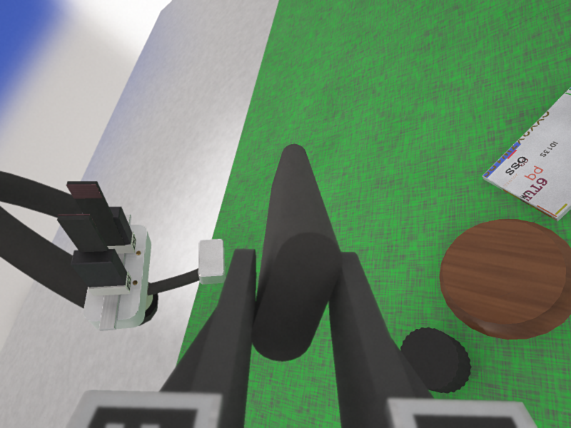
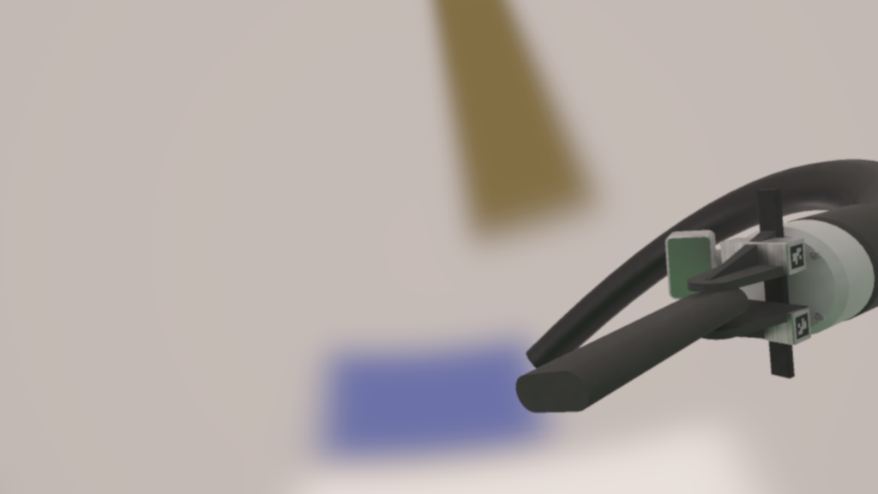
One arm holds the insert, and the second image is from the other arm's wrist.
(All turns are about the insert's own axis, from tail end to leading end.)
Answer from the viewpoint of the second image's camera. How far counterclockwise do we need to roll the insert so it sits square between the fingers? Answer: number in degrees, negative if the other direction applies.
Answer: -16
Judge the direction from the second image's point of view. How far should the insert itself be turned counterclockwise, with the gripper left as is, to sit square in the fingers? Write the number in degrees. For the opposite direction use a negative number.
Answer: -16
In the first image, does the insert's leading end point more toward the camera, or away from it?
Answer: away
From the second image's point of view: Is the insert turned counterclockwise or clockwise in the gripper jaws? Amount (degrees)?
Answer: 16° counterclockwise
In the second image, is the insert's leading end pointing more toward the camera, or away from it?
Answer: toward
